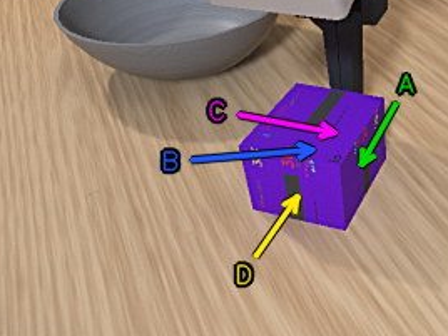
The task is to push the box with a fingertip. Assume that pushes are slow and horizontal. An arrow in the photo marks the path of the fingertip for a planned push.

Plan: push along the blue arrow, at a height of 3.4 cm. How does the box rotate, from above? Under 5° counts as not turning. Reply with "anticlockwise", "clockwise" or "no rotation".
anticlockwise
